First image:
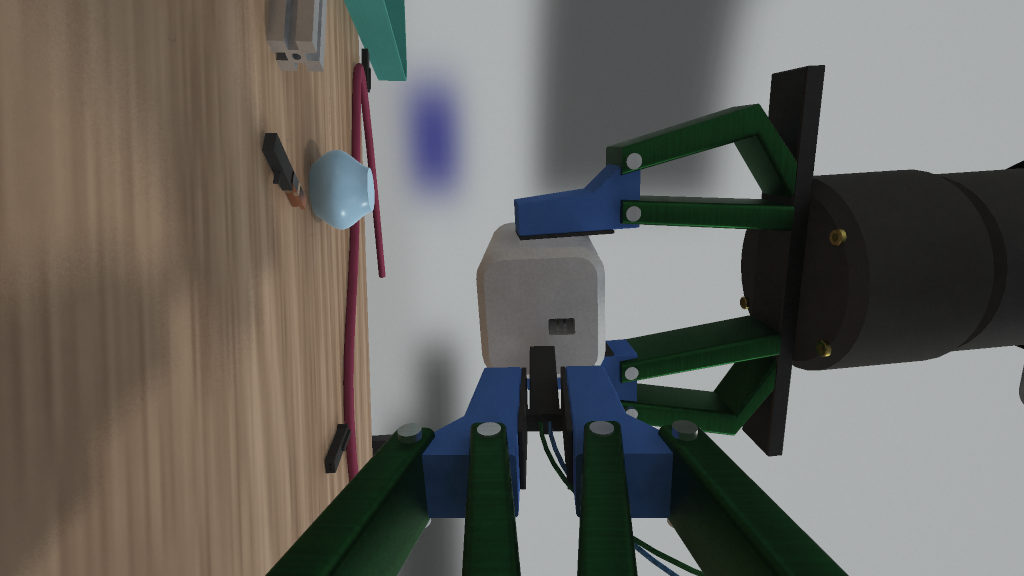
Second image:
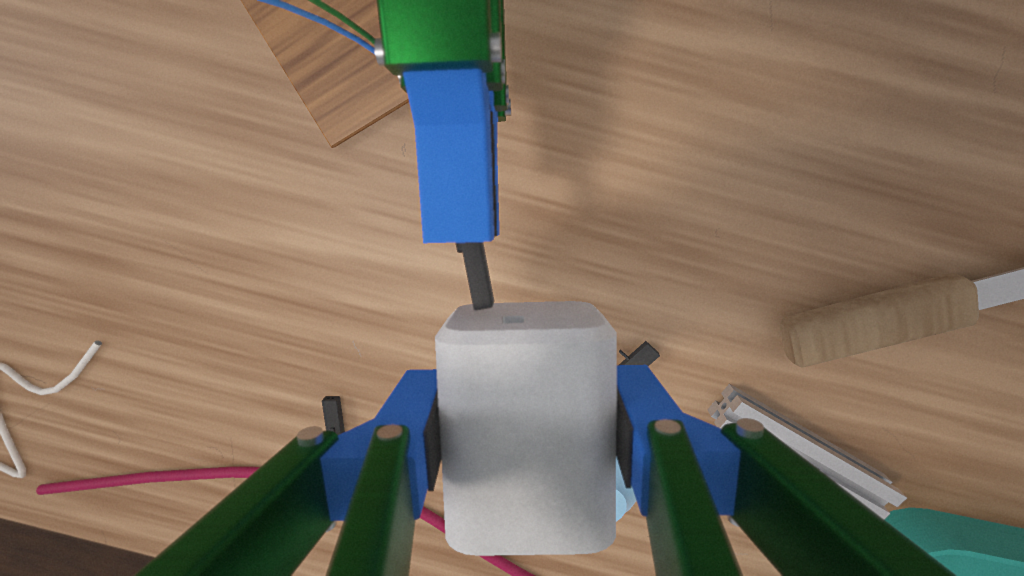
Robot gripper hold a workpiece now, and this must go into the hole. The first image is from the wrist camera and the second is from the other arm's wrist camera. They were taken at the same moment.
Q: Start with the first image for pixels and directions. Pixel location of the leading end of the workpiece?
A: (542,352)

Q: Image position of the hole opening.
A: (561,326)

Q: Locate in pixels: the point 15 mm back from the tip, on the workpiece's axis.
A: (543,384)

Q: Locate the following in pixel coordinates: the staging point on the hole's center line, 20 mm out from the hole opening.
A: (565,356)

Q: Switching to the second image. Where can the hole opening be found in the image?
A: (512,319)

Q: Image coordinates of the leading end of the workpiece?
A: (484,306)

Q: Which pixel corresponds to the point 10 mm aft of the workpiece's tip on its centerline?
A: (476,265)

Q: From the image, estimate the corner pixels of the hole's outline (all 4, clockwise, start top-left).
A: (502,316), (523,315), (523,322), (501,323)

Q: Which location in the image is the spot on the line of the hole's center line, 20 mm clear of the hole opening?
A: (510,229)

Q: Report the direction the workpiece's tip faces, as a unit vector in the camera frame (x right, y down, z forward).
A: [0.18, 0.97, 0.15]

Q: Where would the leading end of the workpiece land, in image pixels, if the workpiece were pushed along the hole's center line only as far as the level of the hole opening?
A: (484,314)

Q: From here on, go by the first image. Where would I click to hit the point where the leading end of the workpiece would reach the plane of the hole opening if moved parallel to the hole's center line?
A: (542,349)

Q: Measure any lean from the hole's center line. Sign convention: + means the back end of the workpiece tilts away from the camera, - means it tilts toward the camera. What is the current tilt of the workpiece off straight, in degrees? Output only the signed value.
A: +9

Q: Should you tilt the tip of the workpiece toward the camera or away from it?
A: away

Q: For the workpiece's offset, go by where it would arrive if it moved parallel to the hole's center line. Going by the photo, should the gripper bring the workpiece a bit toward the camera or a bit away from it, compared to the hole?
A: A bit toward the camera, 6.5 mm.

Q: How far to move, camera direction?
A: 6.5 mm toward the camera.

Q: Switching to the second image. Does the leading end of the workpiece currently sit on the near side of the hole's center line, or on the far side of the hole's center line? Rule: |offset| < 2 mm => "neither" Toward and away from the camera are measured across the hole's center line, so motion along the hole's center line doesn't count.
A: far side
